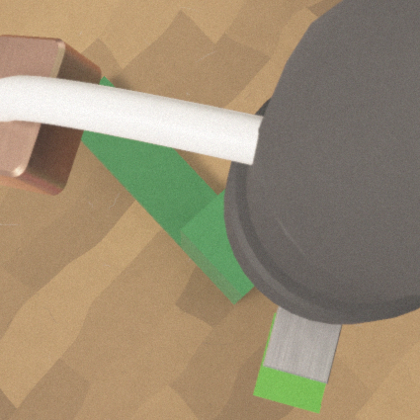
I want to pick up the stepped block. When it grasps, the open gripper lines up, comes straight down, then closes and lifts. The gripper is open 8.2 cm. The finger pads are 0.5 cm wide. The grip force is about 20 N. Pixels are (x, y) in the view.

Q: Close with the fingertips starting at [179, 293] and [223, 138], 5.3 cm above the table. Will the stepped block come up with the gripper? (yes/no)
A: no
